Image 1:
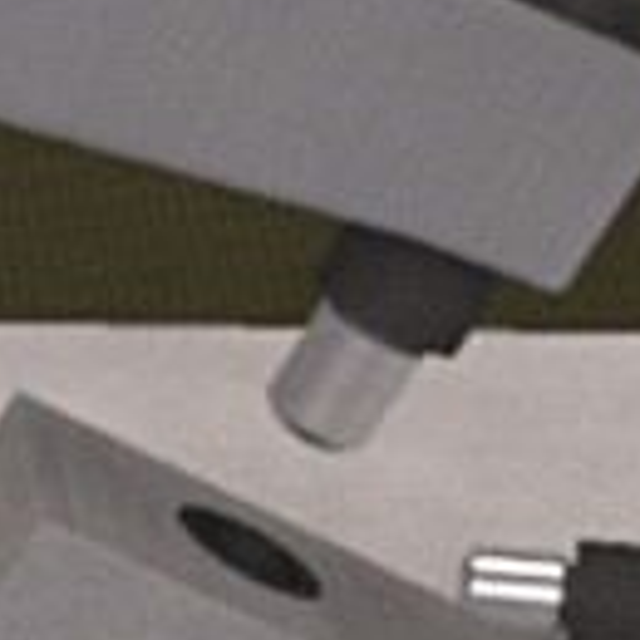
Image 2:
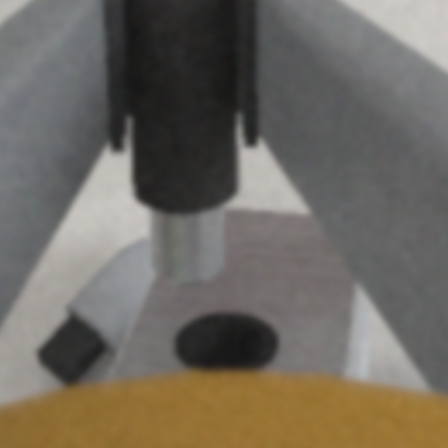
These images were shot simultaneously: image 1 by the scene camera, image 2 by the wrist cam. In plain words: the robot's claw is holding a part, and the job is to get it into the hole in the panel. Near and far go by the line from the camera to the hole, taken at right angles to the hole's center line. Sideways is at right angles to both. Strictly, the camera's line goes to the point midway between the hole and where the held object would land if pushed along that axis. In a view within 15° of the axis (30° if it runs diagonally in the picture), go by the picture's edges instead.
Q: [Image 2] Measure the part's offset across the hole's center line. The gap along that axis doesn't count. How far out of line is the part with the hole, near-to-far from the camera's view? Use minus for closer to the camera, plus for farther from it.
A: +1.1 mm
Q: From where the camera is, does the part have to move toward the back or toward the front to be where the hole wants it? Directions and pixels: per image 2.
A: front
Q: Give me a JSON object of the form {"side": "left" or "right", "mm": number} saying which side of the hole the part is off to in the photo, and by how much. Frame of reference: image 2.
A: {"side": "left", "mm": 5.5}
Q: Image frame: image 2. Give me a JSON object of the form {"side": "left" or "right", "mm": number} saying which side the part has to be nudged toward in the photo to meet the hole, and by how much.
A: {"side": "right", "mm": 5.5}
